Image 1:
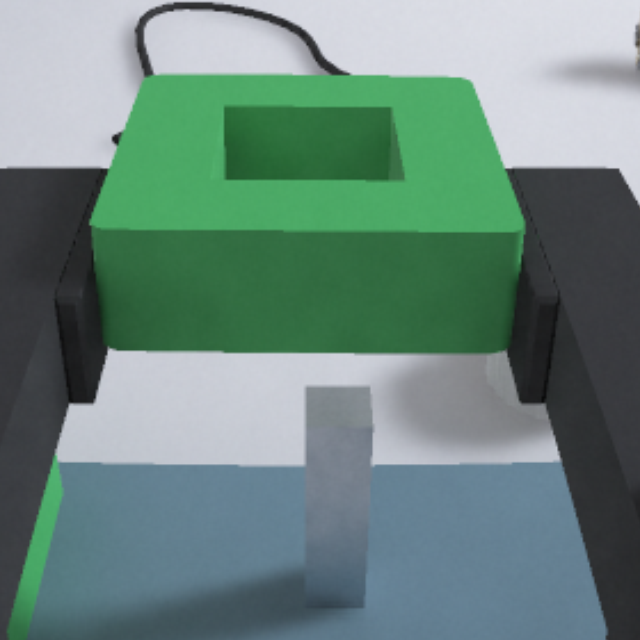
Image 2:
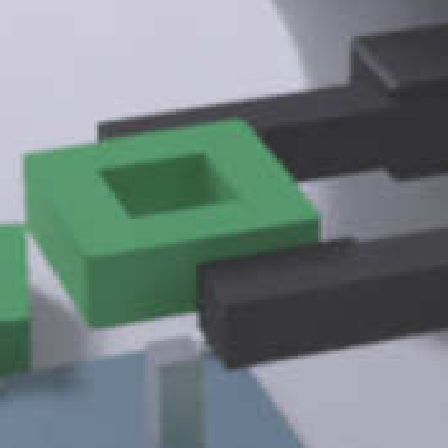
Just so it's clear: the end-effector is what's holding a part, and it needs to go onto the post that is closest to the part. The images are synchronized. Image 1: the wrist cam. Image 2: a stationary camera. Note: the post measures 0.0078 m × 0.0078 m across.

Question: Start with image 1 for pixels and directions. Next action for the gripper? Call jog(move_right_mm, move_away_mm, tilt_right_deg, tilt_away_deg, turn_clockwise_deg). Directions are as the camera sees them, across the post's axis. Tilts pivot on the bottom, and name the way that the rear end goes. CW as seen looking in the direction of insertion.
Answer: jog(3.7, -1.4, -1, 0, 0)
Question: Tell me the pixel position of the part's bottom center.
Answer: [306, 252]
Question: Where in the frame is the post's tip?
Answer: [338, 405]
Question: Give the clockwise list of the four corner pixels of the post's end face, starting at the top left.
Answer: [304, 386], [370, 385], [373, 426], [304, 426]
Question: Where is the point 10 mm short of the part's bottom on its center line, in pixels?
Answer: [307, 168]
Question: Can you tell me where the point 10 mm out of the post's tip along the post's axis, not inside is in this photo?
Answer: [339, 335]
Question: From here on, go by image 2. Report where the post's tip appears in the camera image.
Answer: [173, 350]
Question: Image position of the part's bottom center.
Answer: [170, 257]
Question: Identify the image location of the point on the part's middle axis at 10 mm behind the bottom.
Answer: [169, 202]
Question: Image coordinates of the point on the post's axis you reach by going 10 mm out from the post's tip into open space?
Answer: [172, 298]
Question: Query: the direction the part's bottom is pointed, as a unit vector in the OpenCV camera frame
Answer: [0.00, 0.89, 0.45]
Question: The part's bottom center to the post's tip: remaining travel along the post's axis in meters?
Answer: 0.0199 m
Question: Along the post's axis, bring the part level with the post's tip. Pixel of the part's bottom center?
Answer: [172, 362]
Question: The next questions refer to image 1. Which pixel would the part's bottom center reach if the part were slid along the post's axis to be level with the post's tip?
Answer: [306, 398]
